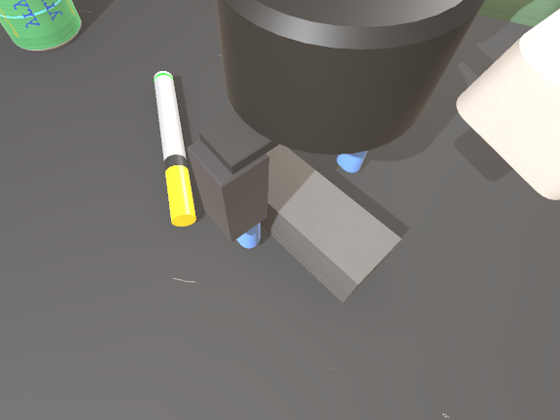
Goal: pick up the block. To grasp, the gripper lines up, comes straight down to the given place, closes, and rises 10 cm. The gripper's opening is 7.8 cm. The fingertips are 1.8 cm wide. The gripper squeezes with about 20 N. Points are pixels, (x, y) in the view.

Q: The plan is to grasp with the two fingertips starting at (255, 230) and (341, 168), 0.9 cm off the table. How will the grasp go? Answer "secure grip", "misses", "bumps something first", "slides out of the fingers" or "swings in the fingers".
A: secure grip
